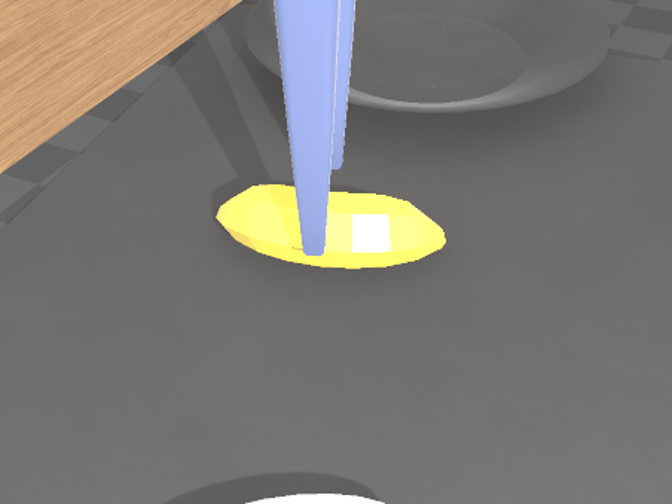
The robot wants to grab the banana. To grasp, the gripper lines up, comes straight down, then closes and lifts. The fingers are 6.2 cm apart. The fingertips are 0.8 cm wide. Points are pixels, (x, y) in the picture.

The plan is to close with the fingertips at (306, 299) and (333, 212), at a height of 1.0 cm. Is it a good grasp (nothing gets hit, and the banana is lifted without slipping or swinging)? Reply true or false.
true
